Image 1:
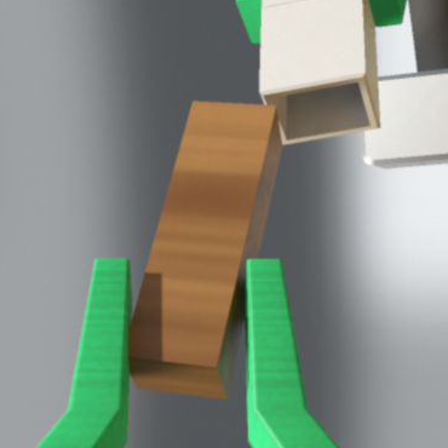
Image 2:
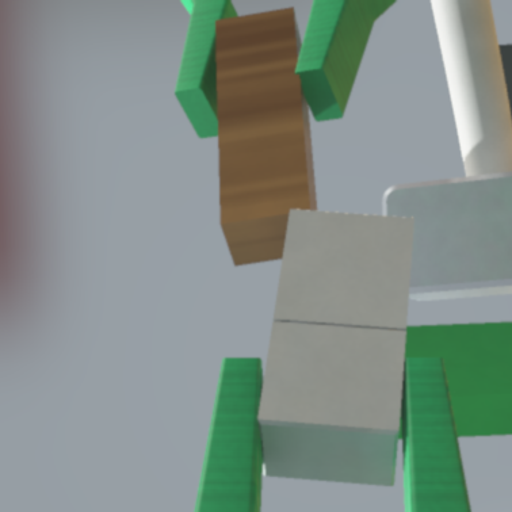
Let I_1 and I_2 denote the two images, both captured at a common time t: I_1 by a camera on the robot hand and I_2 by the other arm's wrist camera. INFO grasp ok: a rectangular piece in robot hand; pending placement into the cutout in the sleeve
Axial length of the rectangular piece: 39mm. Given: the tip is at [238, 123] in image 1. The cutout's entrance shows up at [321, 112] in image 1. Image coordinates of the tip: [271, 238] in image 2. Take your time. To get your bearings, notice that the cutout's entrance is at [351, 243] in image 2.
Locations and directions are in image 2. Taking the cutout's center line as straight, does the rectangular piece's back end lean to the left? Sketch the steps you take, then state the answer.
Tip at [271, 238]
30 mm back along its center line: [262, 77]
If it were straight, that would be at [298, 77]
The difference has a component of 35.1 px to the left
At about 7.13 px/mm, that's 35.1 / 7.13 = 4.9 mm
Its back end leans asin(4.9 / 30) = 9° that way, so its tip points to the right
Answer: yes
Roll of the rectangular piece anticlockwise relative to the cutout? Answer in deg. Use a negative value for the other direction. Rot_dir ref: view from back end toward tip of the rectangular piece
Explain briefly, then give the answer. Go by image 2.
Across its tip, its midline runs from [227, 245] to [316, 231]
Matched to the cutout, that would run from [226, 241] to [316, 236]
So it's rolled about 9° clockwise
Answer: -9
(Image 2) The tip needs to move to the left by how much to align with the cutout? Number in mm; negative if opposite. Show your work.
Tip at [271, 238], cutout at [351, 243]
Gap along the axis ≈ 3.8 mm
Pushed straight in, it lands at [267, 262]
Its miss has a component of 80.5 px to the left
Scale that way ≈ 8.17 px/mm
Offset = 80.5 / 8.17 = 9.9 mm
Answer: -9.9
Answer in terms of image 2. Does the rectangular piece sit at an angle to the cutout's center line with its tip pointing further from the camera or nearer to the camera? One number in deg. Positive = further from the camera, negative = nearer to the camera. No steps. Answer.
-1
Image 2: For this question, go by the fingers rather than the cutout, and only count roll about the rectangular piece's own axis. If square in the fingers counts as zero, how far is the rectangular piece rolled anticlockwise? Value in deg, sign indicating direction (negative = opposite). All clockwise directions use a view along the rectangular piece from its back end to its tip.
10
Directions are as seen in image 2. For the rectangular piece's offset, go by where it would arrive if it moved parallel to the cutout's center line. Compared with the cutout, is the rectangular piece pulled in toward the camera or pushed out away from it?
Pushed out
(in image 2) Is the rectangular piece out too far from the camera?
Yes
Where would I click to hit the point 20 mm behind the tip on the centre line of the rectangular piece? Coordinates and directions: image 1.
[208, 245]
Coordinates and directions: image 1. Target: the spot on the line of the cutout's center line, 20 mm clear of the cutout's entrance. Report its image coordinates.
[322, 229]
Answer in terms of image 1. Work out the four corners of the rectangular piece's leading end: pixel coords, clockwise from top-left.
[192, 101], [276, 105], [282, 145], [203, 140]
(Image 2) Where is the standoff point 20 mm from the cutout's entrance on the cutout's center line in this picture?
[364, 126]
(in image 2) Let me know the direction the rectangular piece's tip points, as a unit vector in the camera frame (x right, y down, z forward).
[0.07, 0.81, -0.58]
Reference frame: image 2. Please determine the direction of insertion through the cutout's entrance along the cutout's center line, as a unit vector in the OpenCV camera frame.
[-0.09, 0.81, -0.57]
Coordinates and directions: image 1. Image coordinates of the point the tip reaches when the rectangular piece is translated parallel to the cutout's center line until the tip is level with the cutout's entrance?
[239, 102]
